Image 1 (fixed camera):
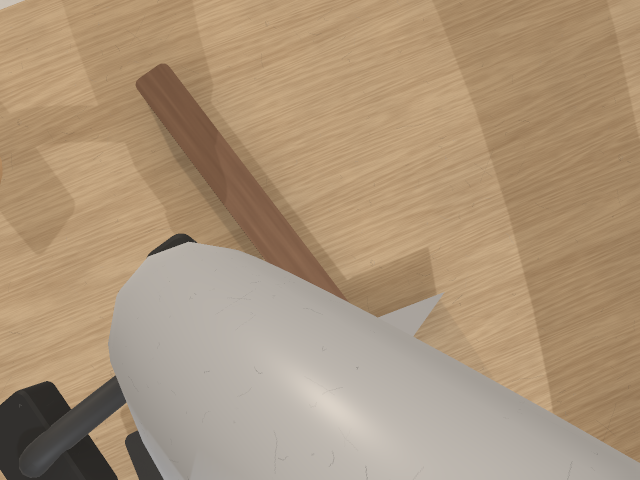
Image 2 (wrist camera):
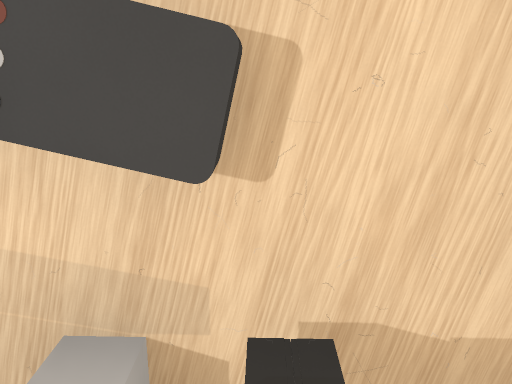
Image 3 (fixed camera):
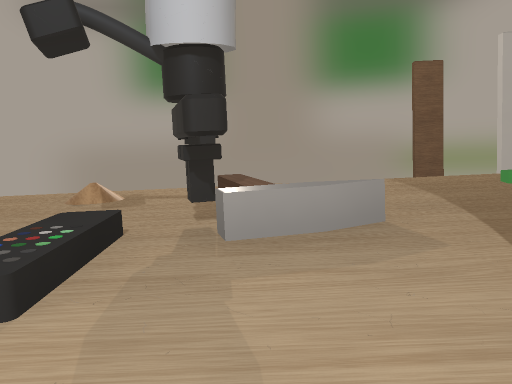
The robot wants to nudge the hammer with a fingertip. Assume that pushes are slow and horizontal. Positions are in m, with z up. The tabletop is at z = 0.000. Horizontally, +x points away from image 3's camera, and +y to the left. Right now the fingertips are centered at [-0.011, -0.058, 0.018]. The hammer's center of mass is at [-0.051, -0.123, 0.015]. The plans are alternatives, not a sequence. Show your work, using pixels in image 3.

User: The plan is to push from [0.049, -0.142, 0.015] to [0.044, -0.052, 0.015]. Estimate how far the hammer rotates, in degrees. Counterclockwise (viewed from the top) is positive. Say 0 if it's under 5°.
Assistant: Center of mass: [283, 205]
Path: [297, 191] to [202, 196]
Looking along the push, its line passes 0.099 m right of the center of mass.
Pushing on the right turns it counterclockwise.
Answer: 35

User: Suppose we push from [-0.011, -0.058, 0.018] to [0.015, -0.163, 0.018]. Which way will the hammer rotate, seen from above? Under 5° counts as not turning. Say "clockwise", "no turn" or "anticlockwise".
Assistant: Center of mass: [283, 205]
Path: [201, 199] to [324, 190]
Looking along the push, its line passes 0.054 m left of the center of mass.
Pushing on the left turns it clockwise.
Answer: clockwise

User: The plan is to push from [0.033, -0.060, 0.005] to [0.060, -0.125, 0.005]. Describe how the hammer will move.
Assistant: Center of mass: [283, 205]
Path: [209, 207] to [279, 200]
Looking along the push, its line passes 0.102 m left of the center of mass.
Pushing on the left turns it clockwise.
Answer: It slides, and turns clockwise by about 25° (seen from above).

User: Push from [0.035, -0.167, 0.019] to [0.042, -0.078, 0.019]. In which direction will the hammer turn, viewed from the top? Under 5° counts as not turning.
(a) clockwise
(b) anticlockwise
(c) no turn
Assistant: Center of mass: [283, 205]
Path: [326, 186] to [229, 190]
Looking along the push, its line passes 0.090 m right of the center of mass.
Pushing on the right turns it counterclockwise.
Answer: b

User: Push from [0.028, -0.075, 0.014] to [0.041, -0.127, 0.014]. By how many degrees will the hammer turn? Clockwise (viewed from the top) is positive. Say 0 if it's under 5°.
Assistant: Center of mass: [283, 205]
Path: [226, 197] to [282, 193]
Looking along the push, its line passes 0.088 m left of the center of mass.
Pushing on the left turns it clockwise.
Answer: 27
